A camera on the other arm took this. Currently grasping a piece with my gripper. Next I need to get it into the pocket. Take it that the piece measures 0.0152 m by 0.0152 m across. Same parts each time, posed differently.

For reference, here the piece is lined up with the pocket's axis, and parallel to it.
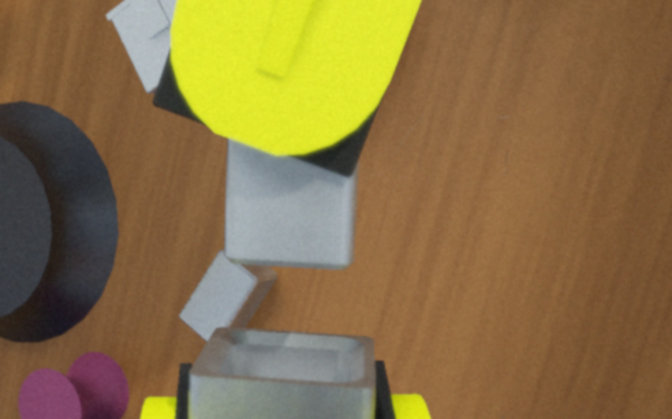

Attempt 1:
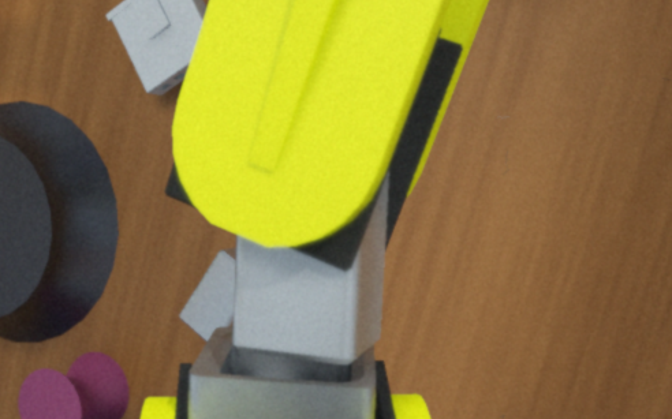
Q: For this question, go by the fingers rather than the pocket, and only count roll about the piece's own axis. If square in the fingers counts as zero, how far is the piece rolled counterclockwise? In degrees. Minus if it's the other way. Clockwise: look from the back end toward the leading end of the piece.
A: 0.0

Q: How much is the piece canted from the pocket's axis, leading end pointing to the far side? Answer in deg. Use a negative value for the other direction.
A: -4.3

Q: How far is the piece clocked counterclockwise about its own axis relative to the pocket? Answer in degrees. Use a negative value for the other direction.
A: -14.0

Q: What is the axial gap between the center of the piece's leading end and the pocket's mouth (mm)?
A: 2

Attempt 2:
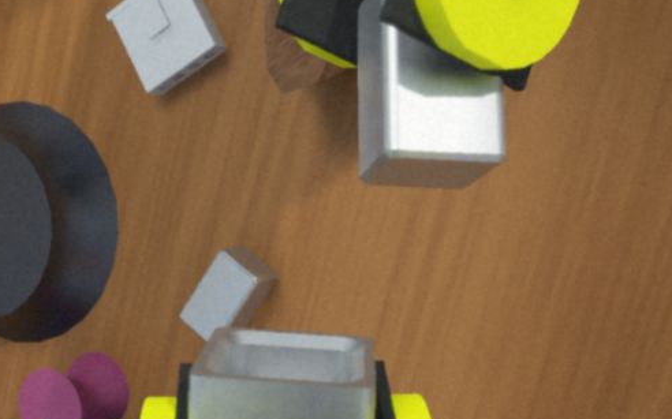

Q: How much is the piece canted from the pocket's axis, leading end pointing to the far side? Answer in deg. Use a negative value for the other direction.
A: -20.6

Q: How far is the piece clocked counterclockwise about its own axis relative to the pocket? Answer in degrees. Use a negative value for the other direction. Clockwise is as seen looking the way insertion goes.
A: 13.4

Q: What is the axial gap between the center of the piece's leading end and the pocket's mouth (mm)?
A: 23

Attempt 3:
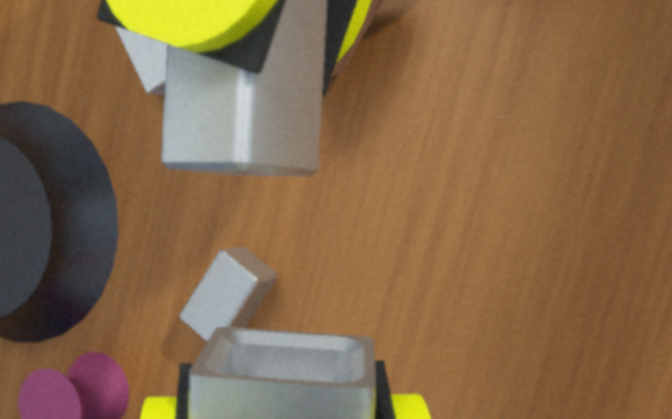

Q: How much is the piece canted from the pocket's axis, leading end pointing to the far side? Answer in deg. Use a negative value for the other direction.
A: -8.2

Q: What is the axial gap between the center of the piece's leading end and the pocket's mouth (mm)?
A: 22

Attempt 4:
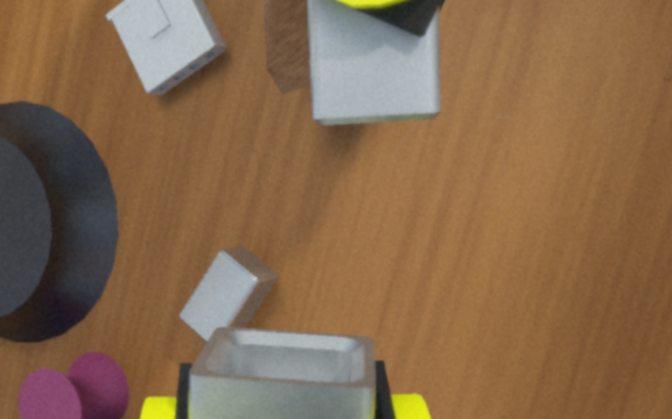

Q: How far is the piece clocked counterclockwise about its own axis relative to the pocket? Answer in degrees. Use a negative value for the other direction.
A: -0.2

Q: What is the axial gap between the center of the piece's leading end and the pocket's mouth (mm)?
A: 29

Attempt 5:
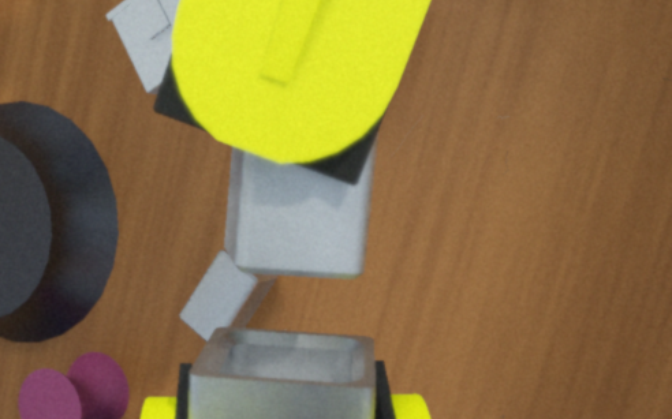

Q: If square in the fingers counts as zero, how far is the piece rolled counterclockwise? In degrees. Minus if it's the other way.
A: 13.9

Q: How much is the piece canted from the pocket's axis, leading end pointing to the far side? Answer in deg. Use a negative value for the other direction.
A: -1.6

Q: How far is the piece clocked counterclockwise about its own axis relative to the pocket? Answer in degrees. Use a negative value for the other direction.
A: 14.0

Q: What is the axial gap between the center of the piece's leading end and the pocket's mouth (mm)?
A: 12

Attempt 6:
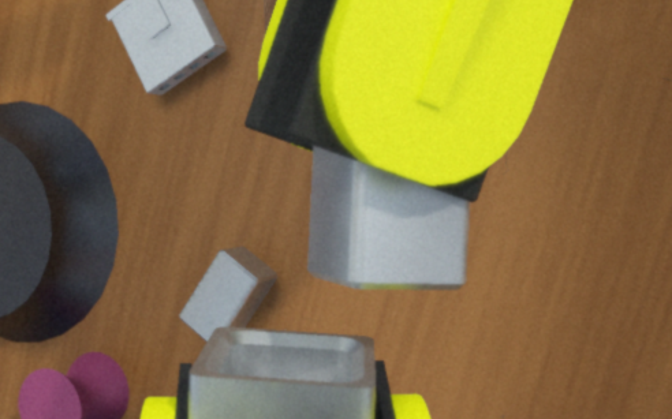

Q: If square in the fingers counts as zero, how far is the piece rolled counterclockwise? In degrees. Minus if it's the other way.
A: 2.1

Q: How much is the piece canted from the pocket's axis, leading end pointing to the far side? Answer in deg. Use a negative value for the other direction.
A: -6.9

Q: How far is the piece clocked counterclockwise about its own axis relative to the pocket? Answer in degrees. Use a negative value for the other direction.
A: 25.0

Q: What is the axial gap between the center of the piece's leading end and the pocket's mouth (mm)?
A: 10

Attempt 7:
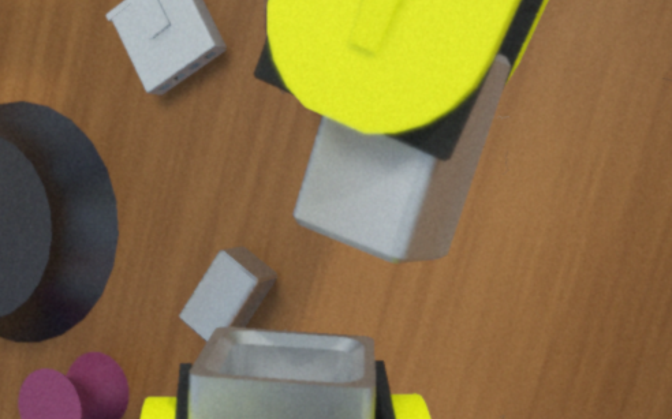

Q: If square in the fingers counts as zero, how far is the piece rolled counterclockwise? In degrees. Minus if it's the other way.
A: -13.4

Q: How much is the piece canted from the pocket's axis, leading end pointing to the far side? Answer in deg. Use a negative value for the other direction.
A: 1.1

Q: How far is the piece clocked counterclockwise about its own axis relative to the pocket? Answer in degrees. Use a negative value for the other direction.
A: -28.2

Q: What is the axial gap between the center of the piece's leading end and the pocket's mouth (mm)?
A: 15
